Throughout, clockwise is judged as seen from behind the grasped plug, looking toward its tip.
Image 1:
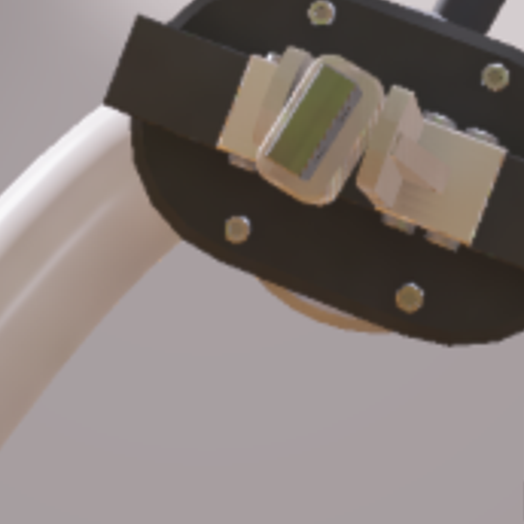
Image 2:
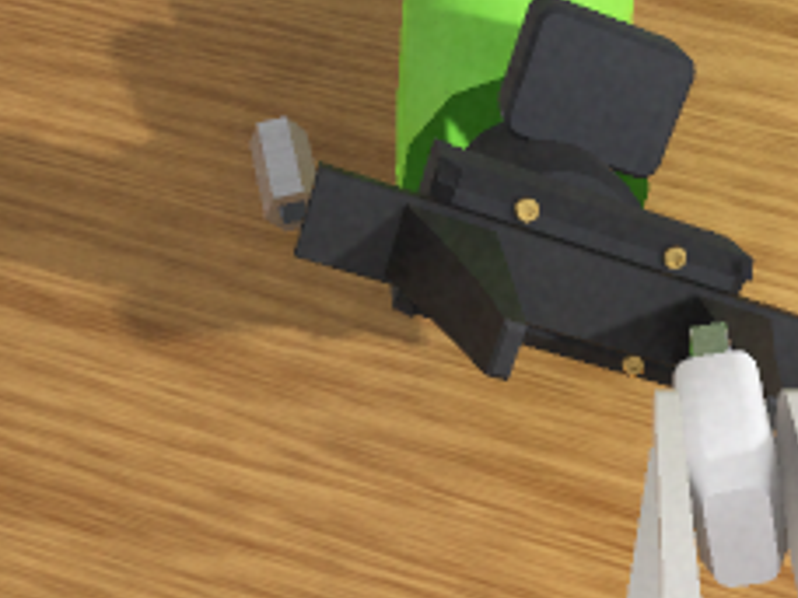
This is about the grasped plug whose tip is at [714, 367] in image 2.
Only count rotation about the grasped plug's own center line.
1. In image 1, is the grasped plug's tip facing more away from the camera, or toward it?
toward
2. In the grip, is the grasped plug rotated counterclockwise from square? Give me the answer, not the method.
yes
